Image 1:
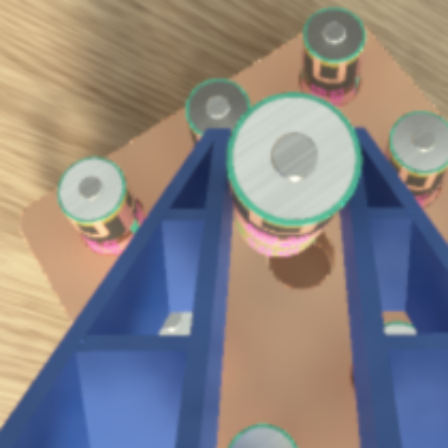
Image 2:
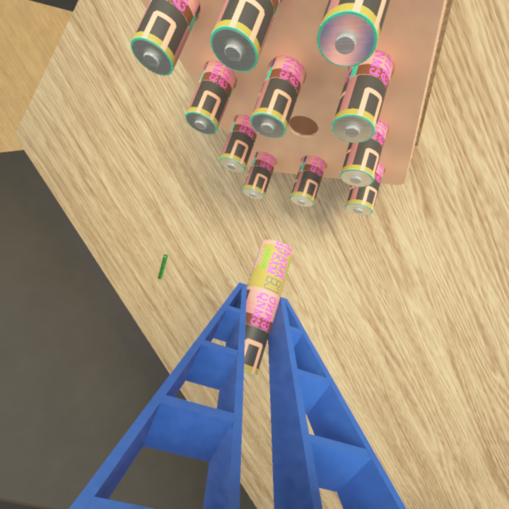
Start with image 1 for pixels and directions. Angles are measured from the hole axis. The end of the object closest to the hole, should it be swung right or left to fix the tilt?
It should be swung right.
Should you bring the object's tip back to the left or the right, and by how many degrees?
The right, 2°
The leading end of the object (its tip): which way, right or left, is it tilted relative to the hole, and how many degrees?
Left, 2°
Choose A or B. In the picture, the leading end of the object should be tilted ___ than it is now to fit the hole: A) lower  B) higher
A
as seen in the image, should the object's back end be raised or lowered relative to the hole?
it should be raised.
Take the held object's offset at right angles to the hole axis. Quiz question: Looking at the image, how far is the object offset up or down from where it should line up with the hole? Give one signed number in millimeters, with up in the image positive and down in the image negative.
-10 mm
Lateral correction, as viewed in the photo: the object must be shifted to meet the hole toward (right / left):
Right
